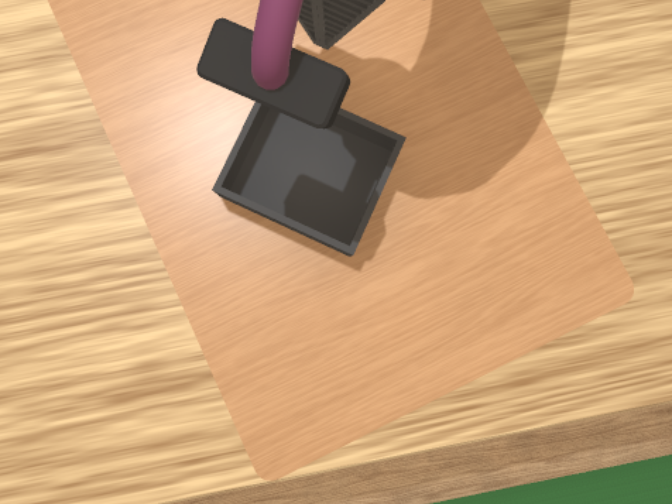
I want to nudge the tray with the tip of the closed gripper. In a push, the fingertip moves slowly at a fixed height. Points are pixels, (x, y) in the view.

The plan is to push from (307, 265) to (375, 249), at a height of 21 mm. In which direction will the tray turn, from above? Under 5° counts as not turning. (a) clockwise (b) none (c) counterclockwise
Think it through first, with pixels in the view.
In the view, it goes mostly right.
The center of mass is at (310, 169).
The push's line passes below the center of mass.
Pushing right, below the center of mass, turns it counterclockwise.
Answer: c
